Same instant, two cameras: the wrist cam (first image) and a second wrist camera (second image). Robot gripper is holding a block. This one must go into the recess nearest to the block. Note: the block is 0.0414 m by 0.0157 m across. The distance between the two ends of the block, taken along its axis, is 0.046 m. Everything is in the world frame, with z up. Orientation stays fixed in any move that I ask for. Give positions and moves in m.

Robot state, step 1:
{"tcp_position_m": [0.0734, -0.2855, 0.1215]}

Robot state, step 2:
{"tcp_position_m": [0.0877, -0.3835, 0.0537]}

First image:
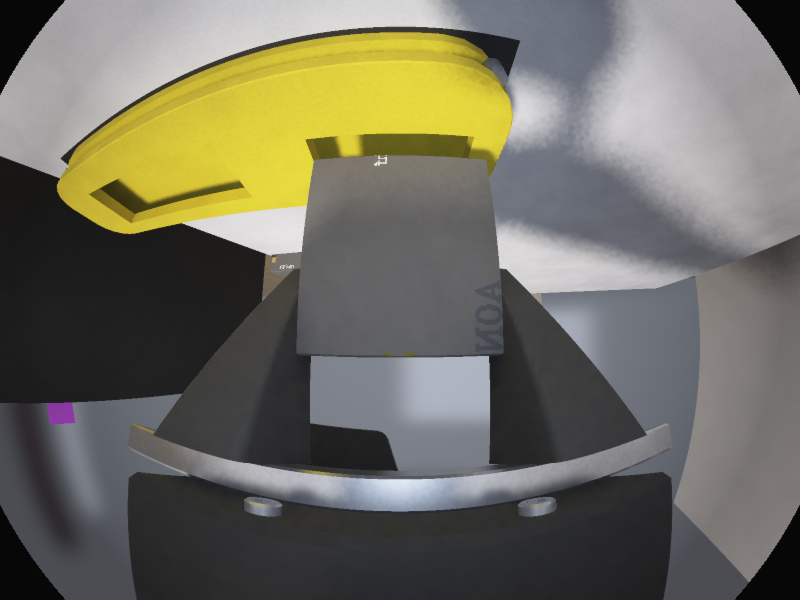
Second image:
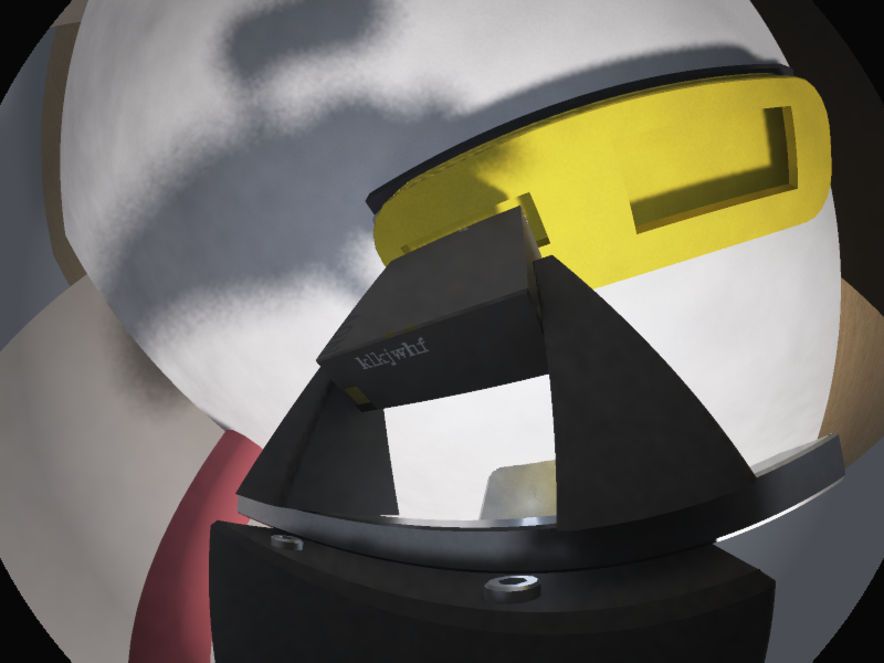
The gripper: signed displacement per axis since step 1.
[0.0143, -0.0980, -0.0678]
